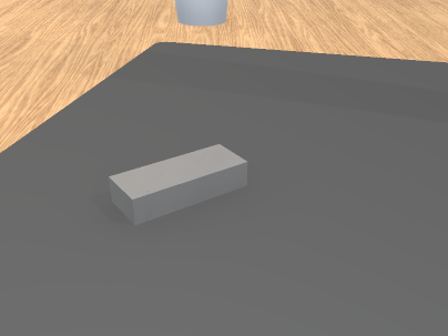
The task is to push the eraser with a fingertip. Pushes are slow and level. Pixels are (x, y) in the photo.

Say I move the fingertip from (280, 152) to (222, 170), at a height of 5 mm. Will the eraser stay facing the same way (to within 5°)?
Yes.
